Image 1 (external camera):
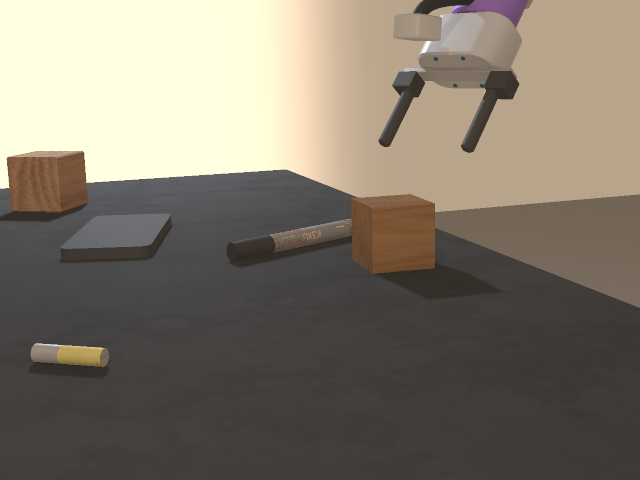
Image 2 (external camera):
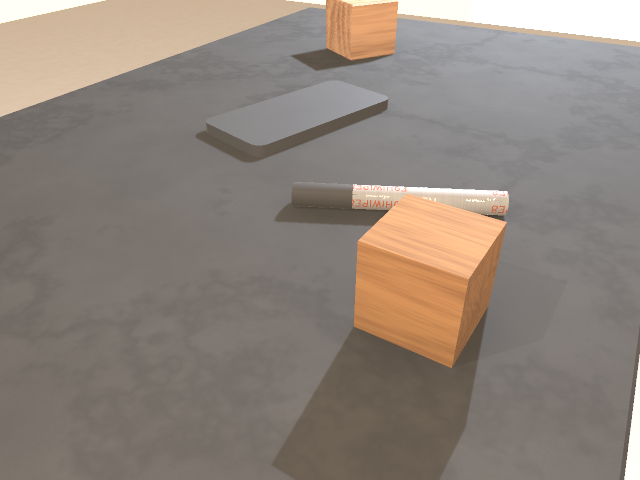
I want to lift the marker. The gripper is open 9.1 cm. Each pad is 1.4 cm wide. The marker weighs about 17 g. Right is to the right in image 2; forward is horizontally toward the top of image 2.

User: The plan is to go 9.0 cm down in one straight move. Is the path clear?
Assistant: No.
